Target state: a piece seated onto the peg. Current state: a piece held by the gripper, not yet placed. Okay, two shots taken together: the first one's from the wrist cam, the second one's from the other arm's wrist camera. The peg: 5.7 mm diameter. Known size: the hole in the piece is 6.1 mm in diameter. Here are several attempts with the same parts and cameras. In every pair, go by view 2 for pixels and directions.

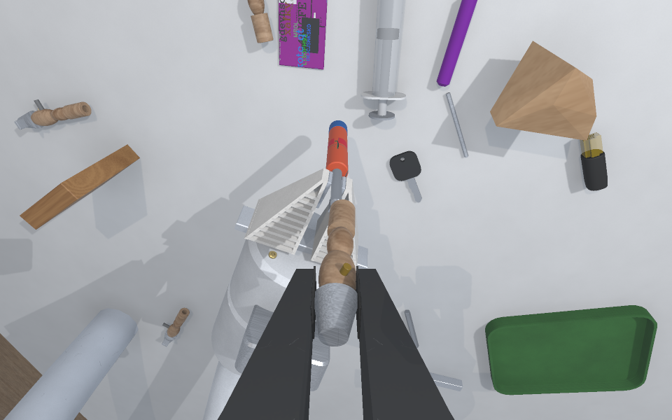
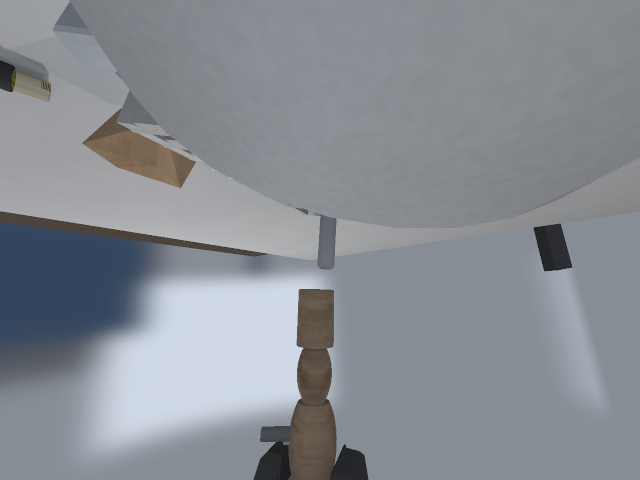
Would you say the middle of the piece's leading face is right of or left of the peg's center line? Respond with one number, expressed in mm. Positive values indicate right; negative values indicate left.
-2.6
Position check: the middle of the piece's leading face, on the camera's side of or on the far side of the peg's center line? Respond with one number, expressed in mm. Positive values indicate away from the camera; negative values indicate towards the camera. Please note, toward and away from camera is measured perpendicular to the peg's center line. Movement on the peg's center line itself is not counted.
2.5

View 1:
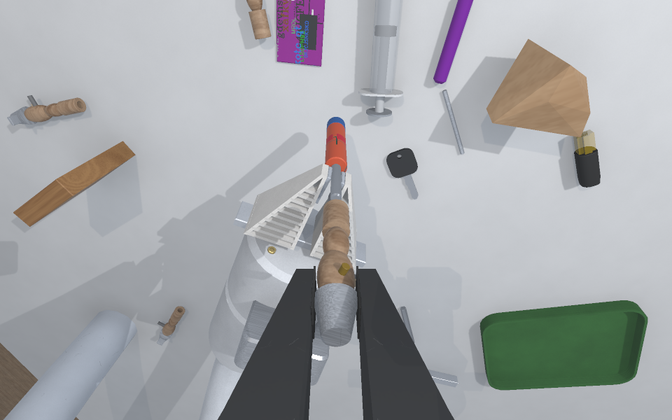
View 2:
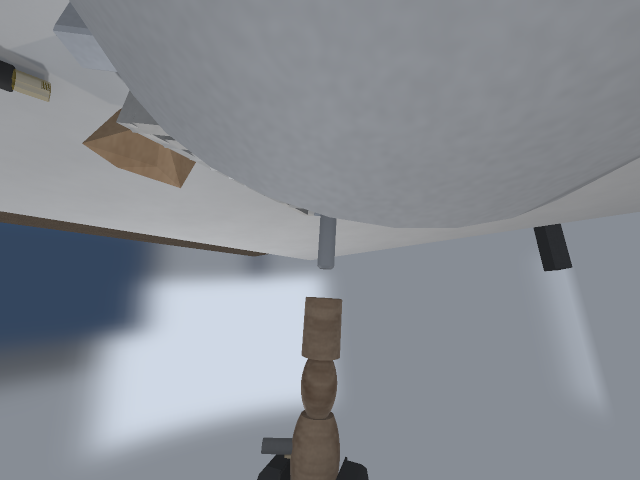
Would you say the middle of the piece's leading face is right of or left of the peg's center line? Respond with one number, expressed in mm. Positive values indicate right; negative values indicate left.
0.0
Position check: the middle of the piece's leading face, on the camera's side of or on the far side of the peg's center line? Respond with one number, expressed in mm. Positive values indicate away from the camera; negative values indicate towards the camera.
0.0

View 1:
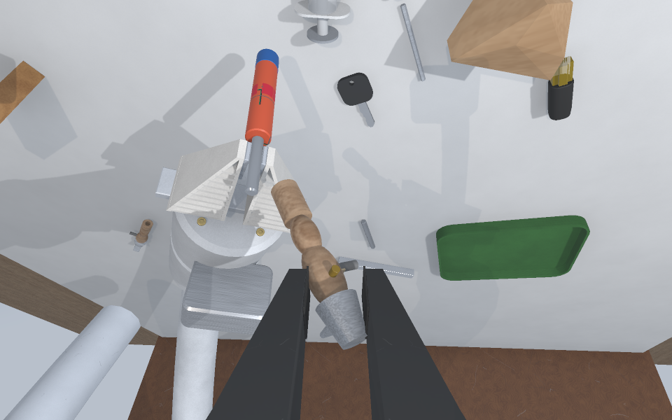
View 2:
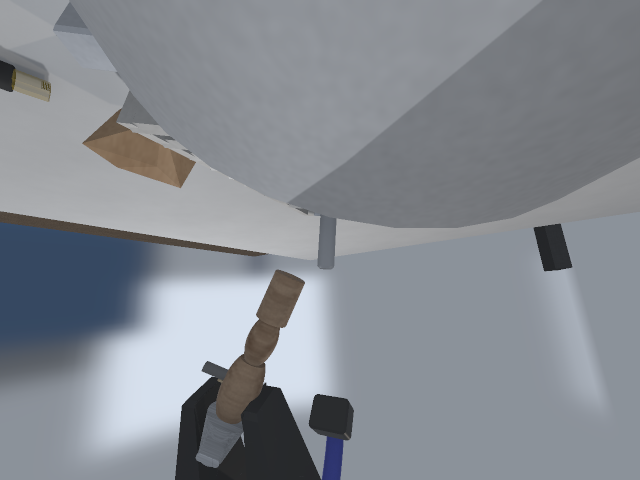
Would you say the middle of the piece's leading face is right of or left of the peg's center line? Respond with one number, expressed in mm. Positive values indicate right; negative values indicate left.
-12.0
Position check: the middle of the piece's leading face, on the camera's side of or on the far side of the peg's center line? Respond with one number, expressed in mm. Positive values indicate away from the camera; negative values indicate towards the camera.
11.2

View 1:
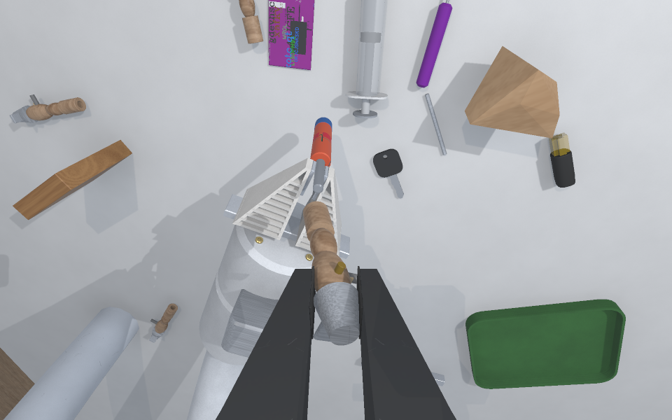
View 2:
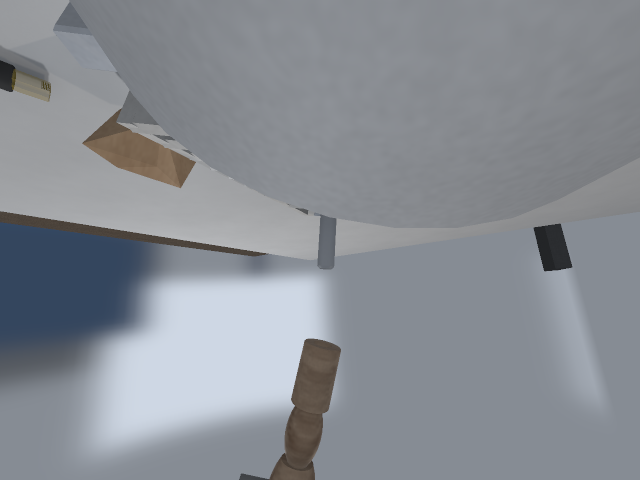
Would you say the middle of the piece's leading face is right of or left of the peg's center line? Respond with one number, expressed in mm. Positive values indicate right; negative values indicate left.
0.5
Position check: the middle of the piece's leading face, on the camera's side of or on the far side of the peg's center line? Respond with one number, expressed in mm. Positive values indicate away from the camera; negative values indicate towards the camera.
1.2

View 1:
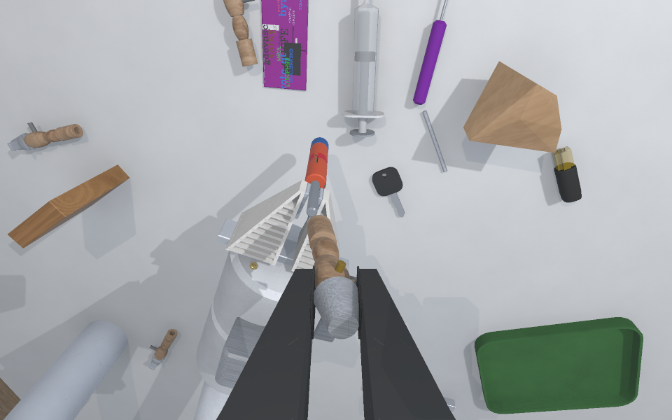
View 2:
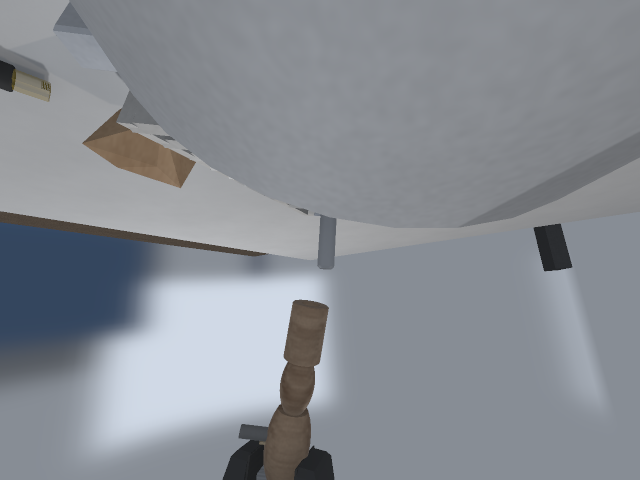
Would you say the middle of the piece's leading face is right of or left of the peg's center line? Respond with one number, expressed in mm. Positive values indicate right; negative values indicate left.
-4.1
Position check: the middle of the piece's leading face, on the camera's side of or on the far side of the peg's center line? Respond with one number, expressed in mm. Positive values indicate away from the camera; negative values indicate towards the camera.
1.0

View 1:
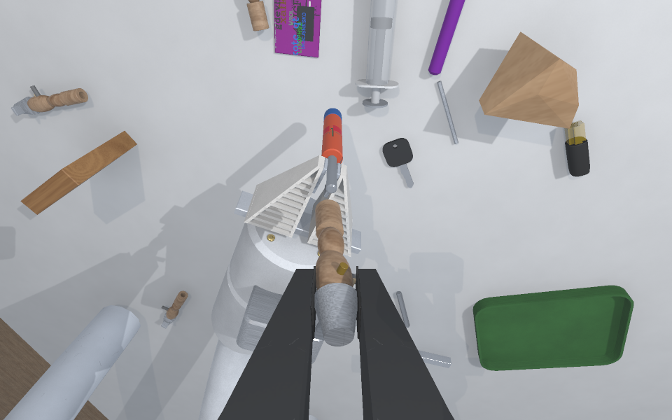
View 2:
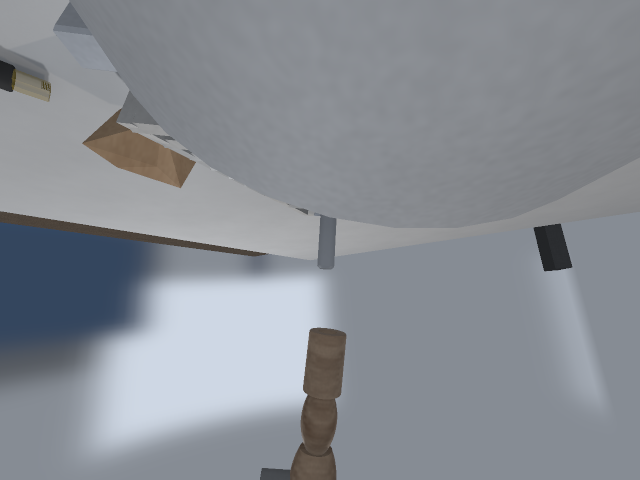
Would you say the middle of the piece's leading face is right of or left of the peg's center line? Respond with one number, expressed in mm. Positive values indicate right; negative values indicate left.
1.9
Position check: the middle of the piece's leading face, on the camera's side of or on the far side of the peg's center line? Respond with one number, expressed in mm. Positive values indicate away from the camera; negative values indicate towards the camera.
1.1
